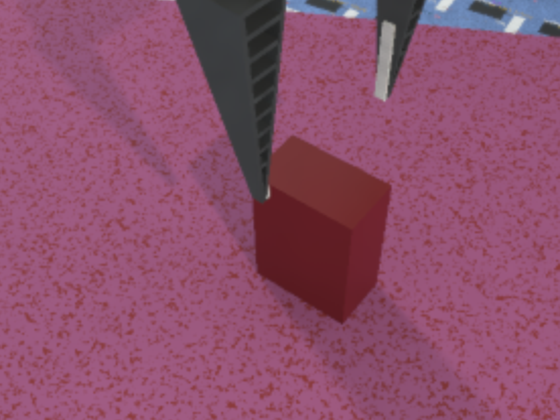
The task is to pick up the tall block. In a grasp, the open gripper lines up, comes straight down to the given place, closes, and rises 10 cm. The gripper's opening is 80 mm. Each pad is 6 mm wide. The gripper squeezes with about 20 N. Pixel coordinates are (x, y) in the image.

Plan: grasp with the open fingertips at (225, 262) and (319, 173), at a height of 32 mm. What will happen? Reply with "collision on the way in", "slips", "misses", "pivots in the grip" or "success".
success
